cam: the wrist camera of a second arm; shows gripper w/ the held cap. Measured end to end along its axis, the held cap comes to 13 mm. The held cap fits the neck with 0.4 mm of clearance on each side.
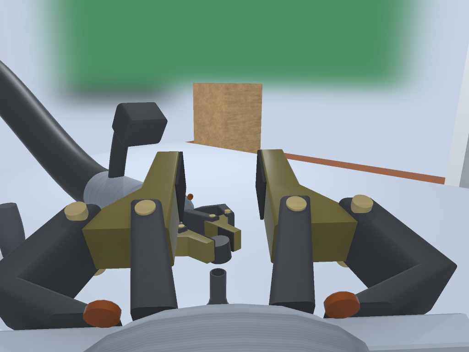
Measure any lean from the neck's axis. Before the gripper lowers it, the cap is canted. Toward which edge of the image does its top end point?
Left
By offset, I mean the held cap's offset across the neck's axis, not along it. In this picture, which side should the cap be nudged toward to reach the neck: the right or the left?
It should be nudged toward the left.
